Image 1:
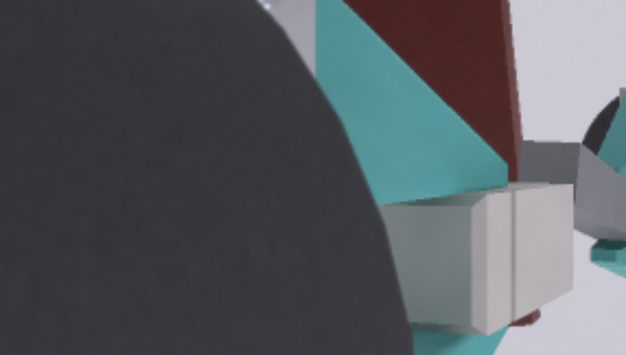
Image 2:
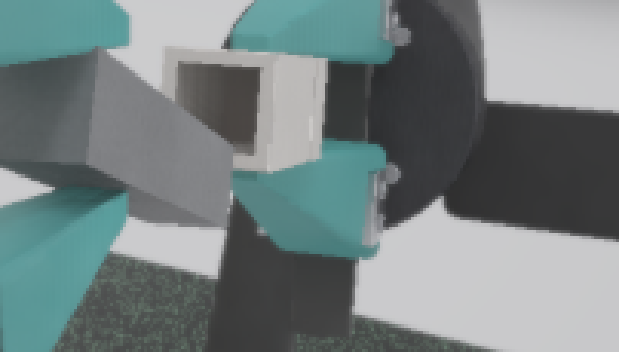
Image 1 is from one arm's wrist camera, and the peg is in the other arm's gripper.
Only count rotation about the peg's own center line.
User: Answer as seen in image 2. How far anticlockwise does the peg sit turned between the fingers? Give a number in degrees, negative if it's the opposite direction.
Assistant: 0
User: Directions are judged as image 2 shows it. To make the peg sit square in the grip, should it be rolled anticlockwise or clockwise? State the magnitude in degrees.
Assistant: 0°
